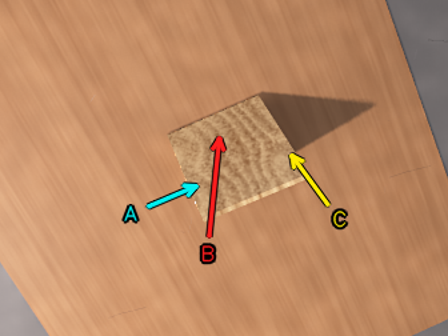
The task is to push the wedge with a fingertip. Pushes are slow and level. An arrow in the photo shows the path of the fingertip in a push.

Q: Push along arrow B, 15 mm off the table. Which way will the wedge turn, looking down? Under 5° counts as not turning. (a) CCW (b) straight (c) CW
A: c

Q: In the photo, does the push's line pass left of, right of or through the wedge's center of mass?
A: Left of it

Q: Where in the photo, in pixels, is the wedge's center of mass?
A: (233, 162)
